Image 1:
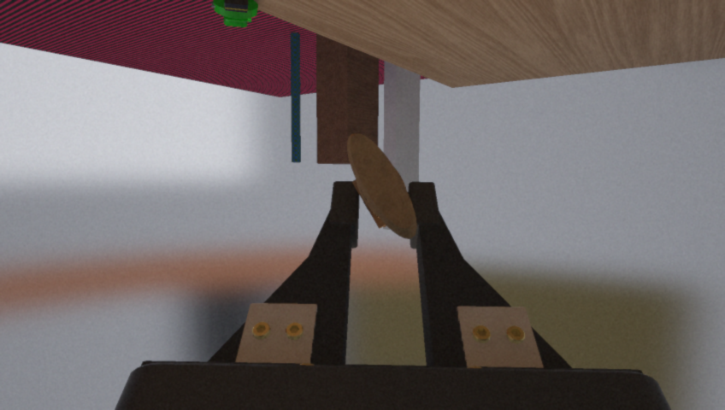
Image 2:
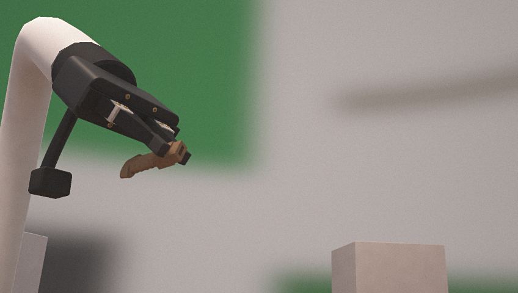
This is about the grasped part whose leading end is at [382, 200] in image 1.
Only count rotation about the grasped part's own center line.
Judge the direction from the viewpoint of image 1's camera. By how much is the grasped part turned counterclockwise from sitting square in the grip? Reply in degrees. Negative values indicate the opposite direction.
+30
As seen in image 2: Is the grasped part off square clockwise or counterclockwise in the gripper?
Clockwise
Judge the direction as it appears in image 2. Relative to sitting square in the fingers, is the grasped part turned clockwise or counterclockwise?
Clockwise
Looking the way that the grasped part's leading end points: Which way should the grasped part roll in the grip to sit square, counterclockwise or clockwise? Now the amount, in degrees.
30° clockwise
